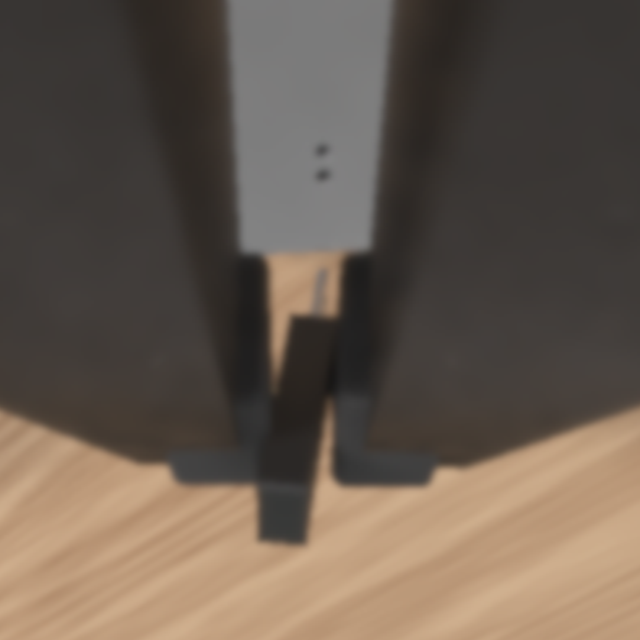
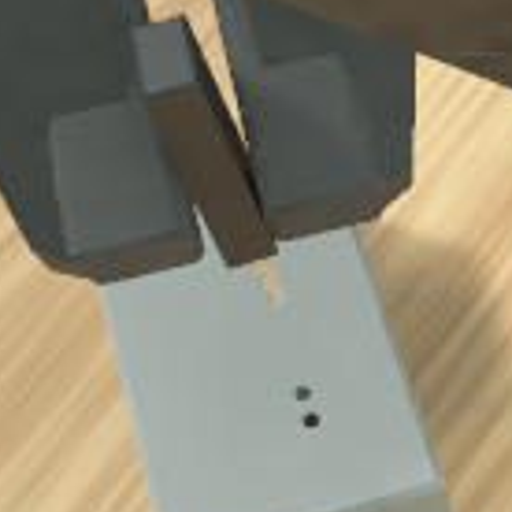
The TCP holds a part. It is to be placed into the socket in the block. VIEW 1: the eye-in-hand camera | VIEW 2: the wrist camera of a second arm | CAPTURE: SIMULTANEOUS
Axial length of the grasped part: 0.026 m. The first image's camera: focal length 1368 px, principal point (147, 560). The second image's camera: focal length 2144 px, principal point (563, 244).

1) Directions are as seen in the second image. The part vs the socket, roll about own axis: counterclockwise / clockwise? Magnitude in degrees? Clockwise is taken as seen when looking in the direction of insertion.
Clockwise, 3.6°

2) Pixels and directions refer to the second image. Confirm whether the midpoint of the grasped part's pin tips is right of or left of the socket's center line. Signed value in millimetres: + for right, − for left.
0.0

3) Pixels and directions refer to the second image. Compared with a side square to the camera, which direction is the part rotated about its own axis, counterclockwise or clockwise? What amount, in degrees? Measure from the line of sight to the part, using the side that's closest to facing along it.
Clockwise, 10.3°

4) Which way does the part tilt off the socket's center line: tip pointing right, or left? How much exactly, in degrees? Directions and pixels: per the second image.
Right, 6.1°

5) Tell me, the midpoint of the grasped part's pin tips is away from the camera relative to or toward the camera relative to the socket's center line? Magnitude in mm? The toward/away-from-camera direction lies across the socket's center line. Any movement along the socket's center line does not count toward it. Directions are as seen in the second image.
0.0 mm

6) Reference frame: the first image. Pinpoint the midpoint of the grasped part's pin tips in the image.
(323, 285)

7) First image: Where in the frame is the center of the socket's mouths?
(323, 164)

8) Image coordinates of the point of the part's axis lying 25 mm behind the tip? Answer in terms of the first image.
(282, 511)

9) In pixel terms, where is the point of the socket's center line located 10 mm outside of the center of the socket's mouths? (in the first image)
(323, 235)

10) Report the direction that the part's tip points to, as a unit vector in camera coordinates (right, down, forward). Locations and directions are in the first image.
[0.19, -0.75, 0.63]

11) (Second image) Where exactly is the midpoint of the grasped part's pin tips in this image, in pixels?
(274, 287)

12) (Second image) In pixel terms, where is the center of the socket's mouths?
(307, 406)

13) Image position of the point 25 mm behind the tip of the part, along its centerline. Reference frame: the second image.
(166, 61)

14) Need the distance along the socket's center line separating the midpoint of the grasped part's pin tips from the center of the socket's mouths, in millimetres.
16.5 mm

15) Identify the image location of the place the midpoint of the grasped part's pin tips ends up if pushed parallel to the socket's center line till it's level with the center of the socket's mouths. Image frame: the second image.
(307, 406)

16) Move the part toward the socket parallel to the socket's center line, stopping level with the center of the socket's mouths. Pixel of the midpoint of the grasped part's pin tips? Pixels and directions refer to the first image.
(323, 164)

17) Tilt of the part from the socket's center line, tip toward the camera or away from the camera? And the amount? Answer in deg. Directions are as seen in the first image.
Away, 1.7°

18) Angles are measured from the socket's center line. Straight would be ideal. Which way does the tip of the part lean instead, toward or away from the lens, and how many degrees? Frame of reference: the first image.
Away from the lens, 1.7°
